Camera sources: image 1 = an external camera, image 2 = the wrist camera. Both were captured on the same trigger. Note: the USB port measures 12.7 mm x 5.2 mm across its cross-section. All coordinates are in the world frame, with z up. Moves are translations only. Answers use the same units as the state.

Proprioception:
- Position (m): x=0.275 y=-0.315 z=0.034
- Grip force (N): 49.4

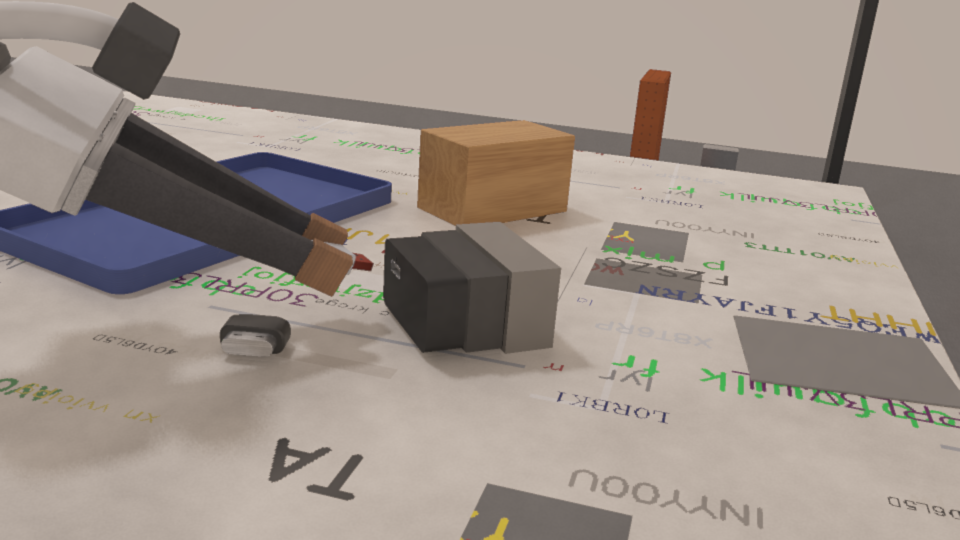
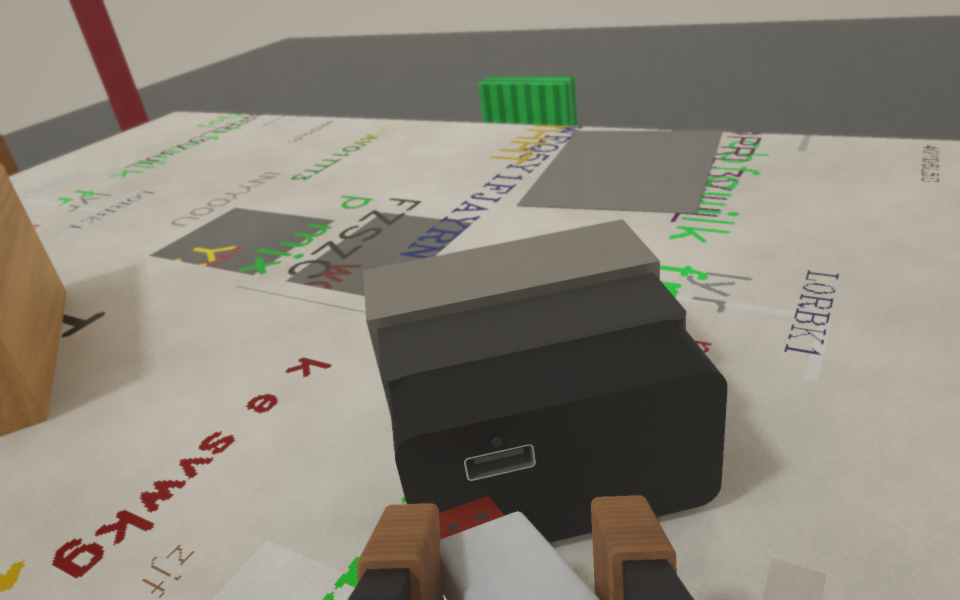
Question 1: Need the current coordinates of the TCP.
x=0.275 y=-0.315 z=0.034

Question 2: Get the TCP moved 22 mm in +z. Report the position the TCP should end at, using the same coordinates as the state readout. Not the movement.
x=0.275 y=-0.315 z=0.056
